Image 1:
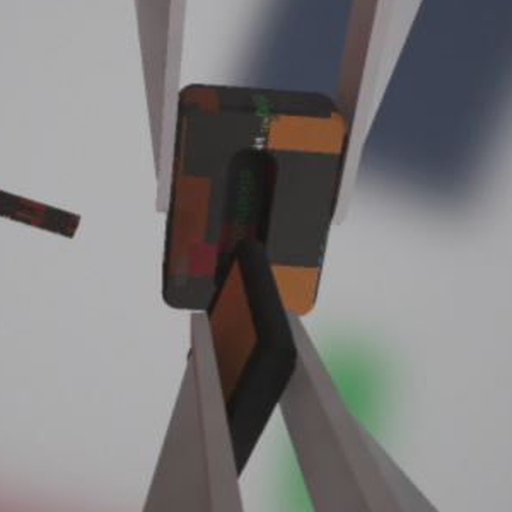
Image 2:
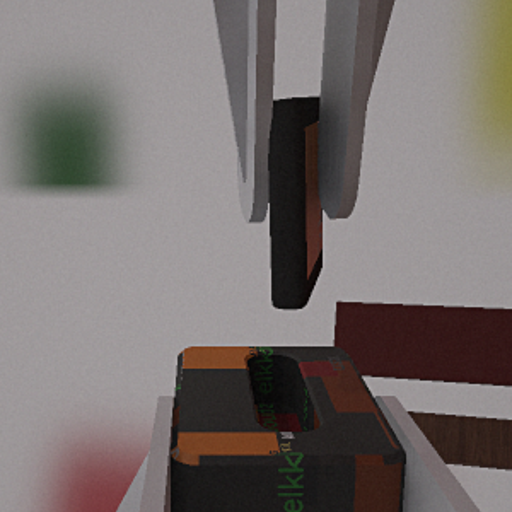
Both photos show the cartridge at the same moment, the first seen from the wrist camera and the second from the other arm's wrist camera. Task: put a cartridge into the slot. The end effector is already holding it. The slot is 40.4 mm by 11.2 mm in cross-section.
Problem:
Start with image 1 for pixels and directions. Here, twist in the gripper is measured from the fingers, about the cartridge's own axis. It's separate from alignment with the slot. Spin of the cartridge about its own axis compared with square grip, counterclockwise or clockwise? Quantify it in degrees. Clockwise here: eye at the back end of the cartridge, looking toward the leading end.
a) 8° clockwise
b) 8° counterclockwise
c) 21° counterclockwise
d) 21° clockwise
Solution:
d
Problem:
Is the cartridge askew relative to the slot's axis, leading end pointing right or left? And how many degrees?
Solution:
Left, 3°
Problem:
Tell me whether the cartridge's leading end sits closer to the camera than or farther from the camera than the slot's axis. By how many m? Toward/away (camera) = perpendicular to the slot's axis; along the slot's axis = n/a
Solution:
Farther, 0.0090 m
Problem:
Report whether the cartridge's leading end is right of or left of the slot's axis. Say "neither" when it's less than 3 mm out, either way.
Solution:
Left
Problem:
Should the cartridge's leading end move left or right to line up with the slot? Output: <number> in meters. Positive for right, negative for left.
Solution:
0.0071
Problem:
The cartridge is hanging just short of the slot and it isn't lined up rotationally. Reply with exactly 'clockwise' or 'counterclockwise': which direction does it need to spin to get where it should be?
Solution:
counterclockwise
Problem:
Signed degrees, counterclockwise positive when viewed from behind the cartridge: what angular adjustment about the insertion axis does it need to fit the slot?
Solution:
+15
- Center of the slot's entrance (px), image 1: [243, 227]
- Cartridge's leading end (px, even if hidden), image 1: [223, 304]
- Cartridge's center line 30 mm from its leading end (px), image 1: [241, 394]
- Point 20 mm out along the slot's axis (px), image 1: [251, 270]
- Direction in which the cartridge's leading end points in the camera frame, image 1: [-0.04, -0.42, 0.91]
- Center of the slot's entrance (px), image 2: [279, 386]
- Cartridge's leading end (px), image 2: [299, 285]
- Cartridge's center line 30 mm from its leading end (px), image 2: [297, 140]
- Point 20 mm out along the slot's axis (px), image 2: [282, 290]
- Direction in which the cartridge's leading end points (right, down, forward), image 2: [0.05, 0.97, 0.23]
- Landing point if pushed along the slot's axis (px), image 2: [296, 367]
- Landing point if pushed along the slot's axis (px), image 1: [219, 263]
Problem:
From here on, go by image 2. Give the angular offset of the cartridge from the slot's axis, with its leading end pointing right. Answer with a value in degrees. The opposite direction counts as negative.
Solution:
3
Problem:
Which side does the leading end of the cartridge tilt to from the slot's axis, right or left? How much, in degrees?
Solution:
Right, 3°
